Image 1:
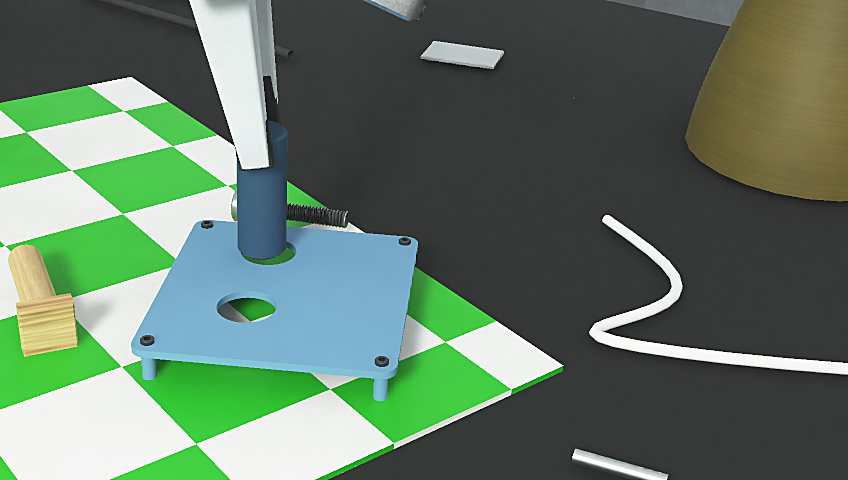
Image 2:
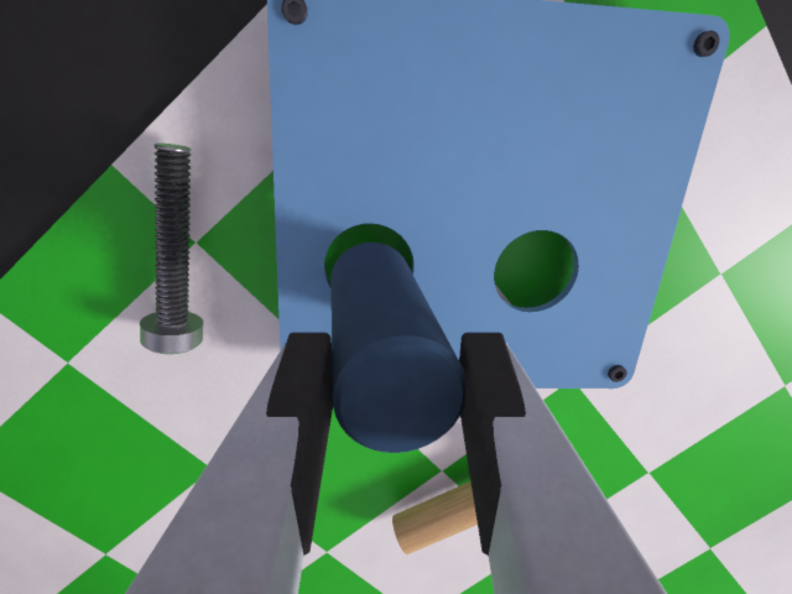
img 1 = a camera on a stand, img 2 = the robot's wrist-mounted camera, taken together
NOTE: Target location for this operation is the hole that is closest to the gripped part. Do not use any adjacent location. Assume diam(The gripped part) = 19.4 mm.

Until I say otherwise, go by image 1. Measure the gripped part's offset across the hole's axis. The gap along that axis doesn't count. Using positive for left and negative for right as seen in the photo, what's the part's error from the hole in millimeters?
+2.6 mm

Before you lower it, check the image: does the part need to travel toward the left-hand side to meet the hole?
No

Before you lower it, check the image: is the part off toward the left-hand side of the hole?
Yes

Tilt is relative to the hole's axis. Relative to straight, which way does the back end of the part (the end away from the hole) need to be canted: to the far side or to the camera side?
Far side
